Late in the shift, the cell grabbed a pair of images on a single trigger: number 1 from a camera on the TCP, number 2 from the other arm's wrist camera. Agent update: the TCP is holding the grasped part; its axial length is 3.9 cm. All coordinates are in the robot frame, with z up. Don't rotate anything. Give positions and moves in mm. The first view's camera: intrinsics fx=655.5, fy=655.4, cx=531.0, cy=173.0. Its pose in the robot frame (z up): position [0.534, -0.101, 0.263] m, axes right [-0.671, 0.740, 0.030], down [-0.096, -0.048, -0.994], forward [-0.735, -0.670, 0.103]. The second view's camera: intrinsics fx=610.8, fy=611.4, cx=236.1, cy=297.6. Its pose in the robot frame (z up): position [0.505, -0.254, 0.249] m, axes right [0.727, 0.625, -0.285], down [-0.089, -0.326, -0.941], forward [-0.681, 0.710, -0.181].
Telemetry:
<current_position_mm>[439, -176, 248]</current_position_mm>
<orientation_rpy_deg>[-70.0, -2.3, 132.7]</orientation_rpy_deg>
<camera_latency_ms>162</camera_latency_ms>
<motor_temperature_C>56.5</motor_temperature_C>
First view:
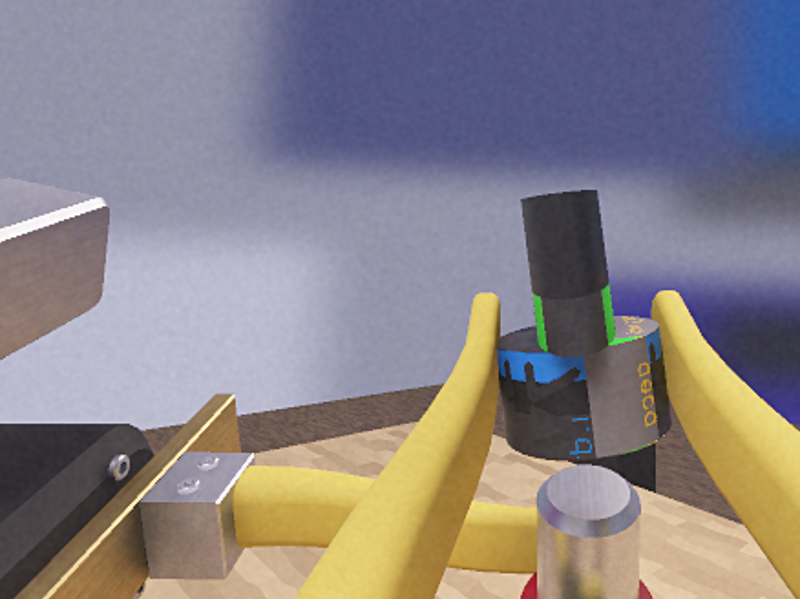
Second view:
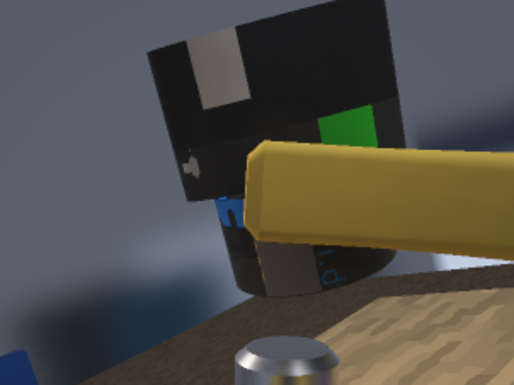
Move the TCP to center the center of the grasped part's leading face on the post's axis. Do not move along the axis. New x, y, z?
[436, -178, 249]
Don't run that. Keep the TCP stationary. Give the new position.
[439, -176, 248]
